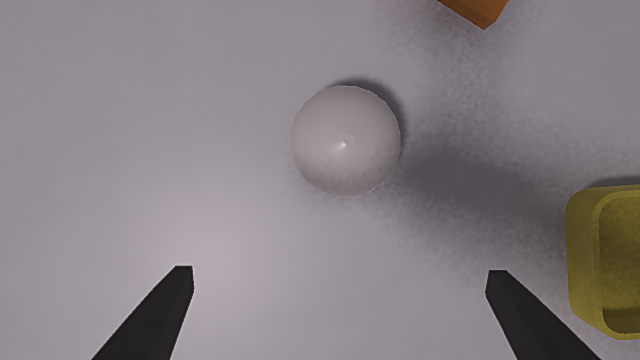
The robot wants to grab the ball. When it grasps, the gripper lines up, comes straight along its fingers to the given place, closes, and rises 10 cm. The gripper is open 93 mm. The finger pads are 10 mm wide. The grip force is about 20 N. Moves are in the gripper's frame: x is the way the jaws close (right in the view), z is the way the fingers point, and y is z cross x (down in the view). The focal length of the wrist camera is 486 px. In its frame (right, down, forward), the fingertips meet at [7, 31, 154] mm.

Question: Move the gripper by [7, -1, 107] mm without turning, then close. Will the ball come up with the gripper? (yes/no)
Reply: no

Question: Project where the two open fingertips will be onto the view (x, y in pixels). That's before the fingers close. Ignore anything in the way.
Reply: [254, 157] and [433, 160]
